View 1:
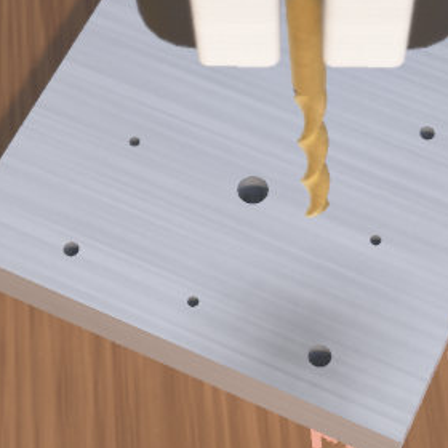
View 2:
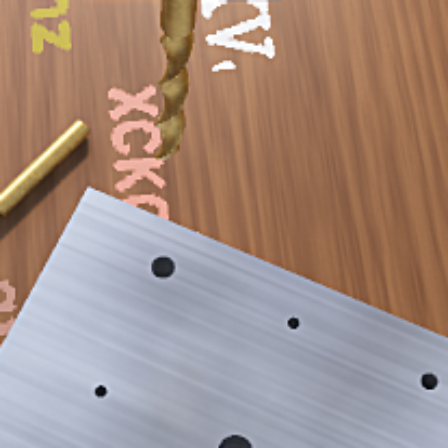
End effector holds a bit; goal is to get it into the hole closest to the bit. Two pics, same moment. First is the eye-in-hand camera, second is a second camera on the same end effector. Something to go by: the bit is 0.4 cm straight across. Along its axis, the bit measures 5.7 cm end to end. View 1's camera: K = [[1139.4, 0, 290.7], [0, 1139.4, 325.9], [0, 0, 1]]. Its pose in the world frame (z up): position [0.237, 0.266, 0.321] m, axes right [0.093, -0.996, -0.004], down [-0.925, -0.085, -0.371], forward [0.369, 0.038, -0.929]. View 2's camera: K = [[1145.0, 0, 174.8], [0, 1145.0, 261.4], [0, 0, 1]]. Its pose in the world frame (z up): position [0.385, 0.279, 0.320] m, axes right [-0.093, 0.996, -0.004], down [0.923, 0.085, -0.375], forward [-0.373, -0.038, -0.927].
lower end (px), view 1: (316, 208)
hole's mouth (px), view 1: (319, 356)
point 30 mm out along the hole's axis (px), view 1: (323, 289)
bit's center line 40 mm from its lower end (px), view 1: (306, 36)
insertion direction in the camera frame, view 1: [0.00, 0.37, 0.93]
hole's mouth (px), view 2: (163, 267)
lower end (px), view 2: (167, 152)
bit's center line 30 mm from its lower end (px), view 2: (177, 30)
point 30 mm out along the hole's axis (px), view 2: (160, 196)
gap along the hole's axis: 51.0 mm
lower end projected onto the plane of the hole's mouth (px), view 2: (170, 283)
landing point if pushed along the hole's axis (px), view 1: (312, 339)

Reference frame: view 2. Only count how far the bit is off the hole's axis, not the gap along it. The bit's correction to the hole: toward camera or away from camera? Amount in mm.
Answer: Away from camera, 3.2 mm.

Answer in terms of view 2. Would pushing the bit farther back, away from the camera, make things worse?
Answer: No

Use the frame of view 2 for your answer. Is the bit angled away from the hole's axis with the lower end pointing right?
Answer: no

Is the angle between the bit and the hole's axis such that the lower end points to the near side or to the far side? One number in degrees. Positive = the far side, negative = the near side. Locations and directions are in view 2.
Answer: 0

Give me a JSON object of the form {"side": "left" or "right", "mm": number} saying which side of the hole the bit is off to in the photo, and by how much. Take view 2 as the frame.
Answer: {"side": "right", "mm": 1.3}

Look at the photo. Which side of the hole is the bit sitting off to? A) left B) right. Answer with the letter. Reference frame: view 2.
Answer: B
